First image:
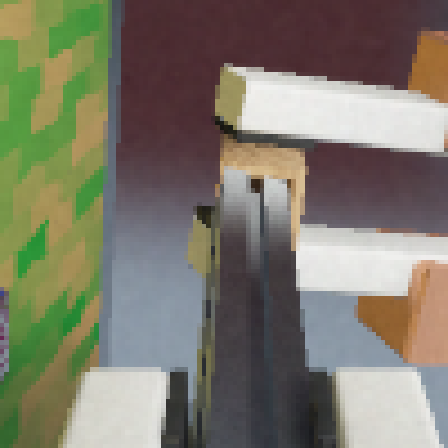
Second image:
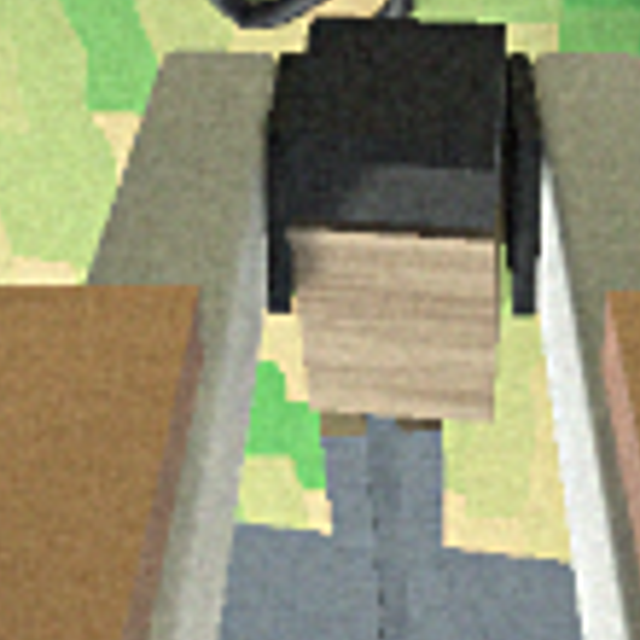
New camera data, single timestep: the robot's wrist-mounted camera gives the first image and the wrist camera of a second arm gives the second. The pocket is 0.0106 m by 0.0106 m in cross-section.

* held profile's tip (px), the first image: (247, 204)
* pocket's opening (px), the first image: (259, 207)
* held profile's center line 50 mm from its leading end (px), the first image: (248, 322)
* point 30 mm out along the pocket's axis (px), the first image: (261, 267)
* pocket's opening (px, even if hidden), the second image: (409, 340)
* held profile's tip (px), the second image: (379, 381)
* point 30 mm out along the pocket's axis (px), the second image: (419, 543)
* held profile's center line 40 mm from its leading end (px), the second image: (396, 622)
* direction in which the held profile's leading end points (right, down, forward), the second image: [-0.04, -0.77, -0.64]
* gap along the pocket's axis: 9.0 mm
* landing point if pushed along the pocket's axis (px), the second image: (374, 315)
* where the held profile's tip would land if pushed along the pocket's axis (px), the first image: (247, 188)

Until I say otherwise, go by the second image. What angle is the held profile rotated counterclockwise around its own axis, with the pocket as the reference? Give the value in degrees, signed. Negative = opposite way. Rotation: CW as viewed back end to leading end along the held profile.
-9.1

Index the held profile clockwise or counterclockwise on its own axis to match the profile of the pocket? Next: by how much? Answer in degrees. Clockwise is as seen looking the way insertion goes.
counterclockwise, 9.1°

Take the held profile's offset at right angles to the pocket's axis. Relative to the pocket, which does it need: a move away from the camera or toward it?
toward

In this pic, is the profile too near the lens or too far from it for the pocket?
Too far

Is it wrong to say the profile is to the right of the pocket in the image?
Yes

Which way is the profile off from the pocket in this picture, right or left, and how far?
Left, 2.7 mm

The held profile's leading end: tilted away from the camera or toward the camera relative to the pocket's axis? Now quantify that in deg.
0.0°
